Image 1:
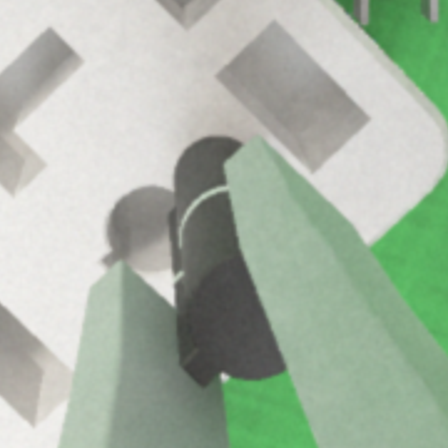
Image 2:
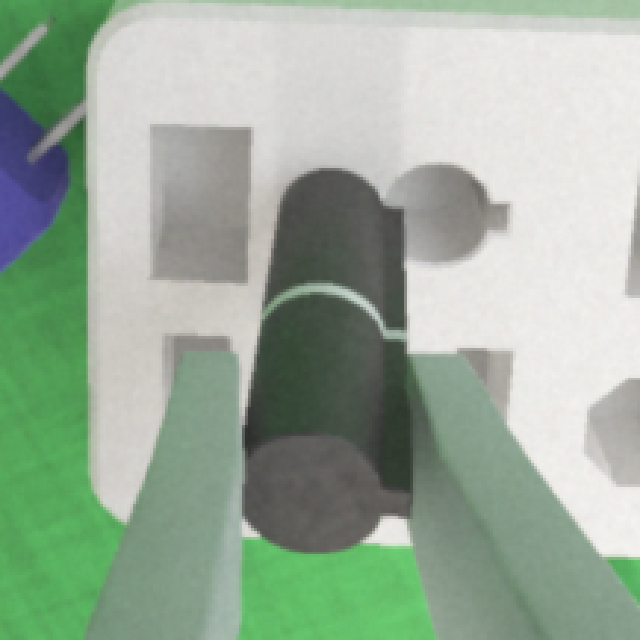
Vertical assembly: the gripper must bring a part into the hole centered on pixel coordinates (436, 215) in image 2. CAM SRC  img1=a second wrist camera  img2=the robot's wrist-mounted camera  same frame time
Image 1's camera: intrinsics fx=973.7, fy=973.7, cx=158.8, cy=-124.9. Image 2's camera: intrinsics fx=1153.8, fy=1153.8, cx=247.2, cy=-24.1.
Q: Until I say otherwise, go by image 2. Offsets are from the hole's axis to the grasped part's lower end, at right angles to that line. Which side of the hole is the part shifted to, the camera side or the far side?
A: The camera side, 3.2 mm.
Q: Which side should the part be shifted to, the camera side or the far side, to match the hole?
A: The far side, 3.2 mm.
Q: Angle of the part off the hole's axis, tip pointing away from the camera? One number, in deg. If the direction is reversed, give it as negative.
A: -3
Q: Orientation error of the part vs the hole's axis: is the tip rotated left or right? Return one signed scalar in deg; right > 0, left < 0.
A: 5
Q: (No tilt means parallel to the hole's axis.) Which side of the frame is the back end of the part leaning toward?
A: Left
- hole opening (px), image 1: (152, 231)
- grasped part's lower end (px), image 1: (217, 178)
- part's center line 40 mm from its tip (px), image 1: (244, 283)
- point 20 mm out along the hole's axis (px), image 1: (154, 296)
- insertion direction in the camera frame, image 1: [-0.02, -0.09, 1.00]
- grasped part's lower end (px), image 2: (332, 214)
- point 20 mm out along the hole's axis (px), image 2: (457, 295)
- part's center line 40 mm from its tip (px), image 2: (314, 428)
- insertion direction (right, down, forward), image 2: [0.04, -0.25, 0.97]
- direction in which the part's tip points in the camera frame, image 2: [0.11, -0.32, 0.94]
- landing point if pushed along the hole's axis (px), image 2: (331, 207)
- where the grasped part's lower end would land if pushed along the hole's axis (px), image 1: (216, 174)
